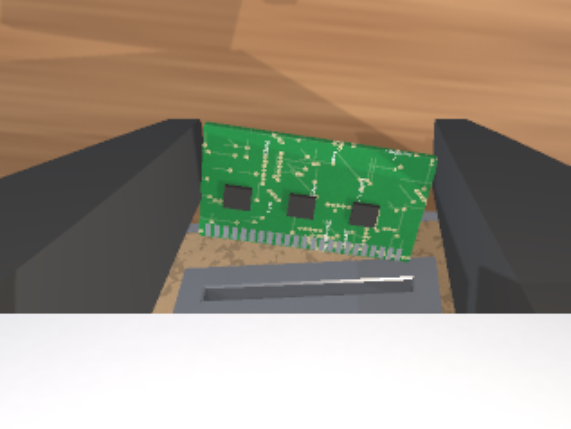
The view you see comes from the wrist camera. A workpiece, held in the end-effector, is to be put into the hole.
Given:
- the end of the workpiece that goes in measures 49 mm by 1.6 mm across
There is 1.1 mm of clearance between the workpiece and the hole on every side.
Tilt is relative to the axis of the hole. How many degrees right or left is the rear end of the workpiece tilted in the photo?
15° right.

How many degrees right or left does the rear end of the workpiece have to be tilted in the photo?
15° left.

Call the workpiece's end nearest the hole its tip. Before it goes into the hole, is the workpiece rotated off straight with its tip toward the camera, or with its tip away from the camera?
It's rotated with its tip toward the camera.

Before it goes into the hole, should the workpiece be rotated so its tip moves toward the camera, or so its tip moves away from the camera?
It should be rotated so its tip moves away from the camera.

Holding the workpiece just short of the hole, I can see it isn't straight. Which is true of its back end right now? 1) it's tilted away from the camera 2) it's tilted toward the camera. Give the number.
1

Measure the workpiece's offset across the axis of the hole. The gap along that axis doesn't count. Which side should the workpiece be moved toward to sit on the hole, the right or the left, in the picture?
left

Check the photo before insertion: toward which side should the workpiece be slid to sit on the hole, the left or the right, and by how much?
The left, 2 mm

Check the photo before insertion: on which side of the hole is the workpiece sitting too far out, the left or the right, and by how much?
The right, 2 mm

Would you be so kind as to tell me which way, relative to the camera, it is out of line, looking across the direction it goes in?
Away from the camera

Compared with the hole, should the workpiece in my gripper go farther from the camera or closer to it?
It should go closer to the camera.
